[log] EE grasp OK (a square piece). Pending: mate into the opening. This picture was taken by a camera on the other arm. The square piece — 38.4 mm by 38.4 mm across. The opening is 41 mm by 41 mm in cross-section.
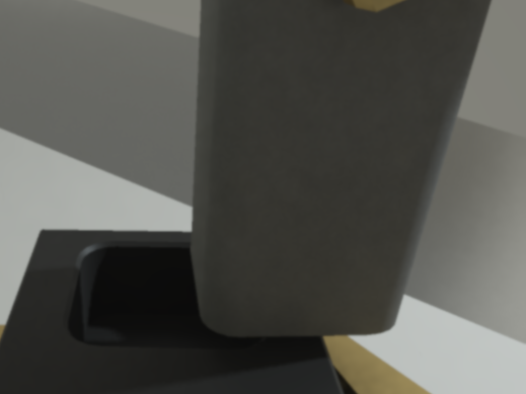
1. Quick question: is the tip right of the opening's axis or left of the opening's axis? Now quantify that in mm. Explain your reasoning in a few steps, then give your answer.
Tip at (283, 283), opening at (165, 287)
Gap along the axis ≈ 3.1 mm
Pushed straight in, it lands at (281, 295)
Its miss has a component of 116.2 px right
Scale that way ≈ 4.56 px/mm
Offset = 116.2 / 4.56 = 25.5 mm
Answer: right, 25.5 mm

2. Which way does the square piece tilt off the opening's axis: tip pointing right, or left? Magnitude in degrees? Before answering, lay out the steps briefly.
Tip at (283, 283)
50 mm back along its center line: (320, 39)
If it were straight, that would be at (322, 36)
The difference has a component of 3.1 px left
At about 6.11 px/mm, that's 3.1 / 6.11 = 0.5 mm
Its rear end leans asin(0.5 / 50) = 1° that way, so its tip points right
Answer: right, 1°

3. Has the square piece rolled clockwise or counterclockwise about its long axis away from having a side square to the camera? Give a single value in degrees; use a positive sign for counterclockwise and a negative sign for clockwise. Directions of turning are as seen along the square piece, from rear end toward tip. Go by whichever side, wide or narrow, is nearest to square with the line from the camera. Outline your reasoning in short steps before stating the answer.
Across its tip, its midline runs from (200, 284) to (367, 282)
Square to the camera, that would run from (201, 272) to (371, 295)
So it's rolled about 16° counterclockwise
Answer: 16

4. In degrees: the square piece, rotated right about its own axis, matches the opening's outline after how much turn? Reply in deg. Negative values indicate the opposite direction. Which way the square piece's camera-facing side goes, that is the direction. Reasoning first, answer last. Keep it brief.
Across its tip, its midline runs from (200, 284) to (367, 282)
Matched to the opening, that would run from (200, 282) to (368, 284)
So it's rolled about 2° right
Answer: -2

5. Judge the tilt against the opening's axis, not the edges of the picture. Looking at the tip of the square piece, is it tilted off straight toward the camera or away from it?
Away

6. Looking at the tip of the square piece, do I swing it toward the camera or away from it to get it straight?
Toward
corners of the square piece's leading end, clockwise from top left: (193, 242), (343, 239), (397, 335), (208, 337)
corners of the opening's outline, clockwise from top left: (84, 242), (247, 244), (271, 347), (62, 342)
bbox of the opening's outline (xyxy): [62, 242, 271, 347]
